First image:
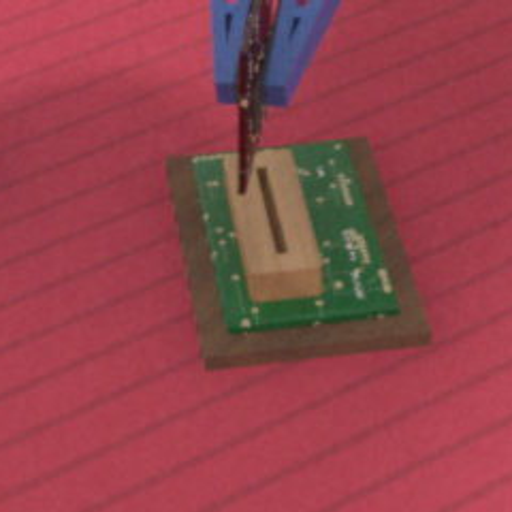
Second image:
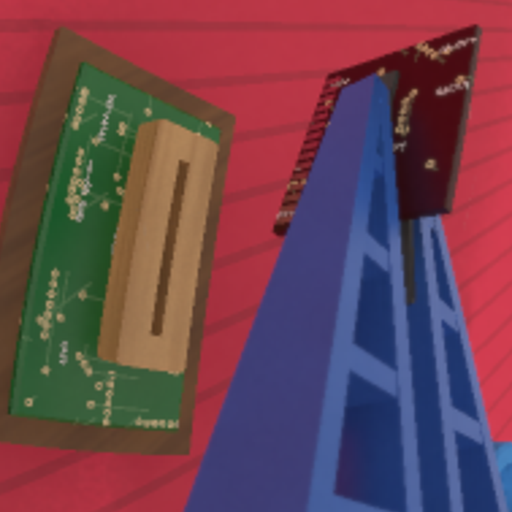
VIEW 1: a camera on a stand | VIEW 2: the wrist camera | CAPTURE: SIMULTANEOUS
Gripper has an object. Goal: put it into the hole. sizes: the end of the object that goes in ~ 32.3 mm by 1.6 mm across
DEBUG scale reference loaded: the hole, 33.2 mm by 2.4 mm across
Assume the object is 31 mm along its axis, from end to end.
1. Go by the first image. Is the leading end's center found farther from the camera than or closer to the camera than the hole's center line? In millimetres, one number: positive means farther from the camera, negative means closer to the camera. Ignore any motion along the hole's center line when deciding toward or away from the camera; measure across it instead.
-18

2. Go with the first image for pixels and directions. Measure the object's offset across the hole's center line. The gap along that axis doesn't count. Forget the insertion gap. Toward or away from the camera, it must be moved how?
Away from the camera

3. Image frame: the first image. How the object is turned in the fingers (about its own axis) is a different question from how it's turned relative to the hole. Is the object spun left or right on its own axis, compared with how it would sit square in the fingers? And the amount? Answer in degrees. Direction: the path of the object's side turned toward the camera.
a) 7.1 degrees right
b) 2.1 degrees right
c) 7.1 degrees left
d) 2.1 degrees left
b

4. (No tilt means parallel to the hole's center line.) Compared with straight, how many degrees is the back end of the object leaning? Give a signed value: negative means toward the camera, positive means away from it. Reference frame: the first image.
-1.8°

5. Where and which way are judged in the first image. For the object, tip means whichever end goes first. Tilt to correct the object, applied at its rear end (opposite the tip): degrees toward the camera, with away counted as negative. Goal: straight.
-1.8°

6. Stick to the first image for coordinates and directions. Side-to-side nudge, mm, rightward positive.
3 mm

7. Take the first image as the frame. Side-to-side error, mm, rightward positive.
-3 mm

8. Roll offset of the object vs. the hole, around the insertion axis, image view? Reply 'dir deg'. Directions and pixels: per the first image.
cw 16.2

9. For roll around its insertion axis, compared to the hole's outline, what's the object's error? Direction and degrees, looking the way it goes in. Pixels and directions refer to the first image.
Clockwise 16.2°

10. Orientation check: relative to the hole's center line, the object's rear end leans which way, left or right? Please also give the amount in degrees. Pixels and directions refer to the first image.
right, 3.2 degrees
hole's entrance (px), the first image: (271, 209)
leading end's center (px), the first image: (253, 148)
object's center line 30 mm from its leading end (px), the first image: (256, 13)
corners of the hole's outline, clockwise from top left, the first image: (255, 167), (266, 166), (288, 252), (276, 254)
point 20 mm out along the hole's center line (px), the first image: (267, 127)
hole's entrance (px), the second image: (169, 246)
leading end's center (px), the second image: (304, 149)
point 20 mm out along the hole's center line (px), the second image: (242, 246)
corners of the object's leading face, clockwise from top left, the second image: (327, 74), (332, 80), (278, 237), (271, 232)
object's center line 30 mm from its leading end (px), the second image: (458, 110)
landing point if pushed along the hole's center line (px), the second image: (204, 165)
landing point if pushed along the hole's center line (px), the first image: (259, 258)

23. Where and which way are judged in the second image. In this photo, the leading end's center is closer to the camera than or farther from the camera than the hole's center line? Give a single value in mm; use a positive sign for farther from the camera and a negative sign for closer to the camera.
11

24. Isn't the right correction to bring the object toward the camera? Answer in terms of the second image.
Yes
